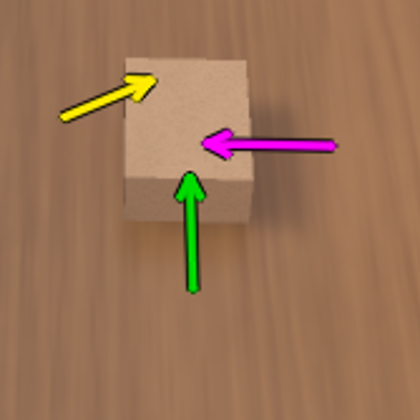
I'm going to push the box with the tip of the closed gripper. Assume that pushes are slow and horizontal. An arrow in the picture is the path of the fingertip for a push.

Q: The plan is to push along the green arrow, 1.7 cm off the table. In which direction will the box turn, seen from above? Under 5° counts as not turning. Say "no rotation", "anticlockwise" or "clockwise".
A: no rotation
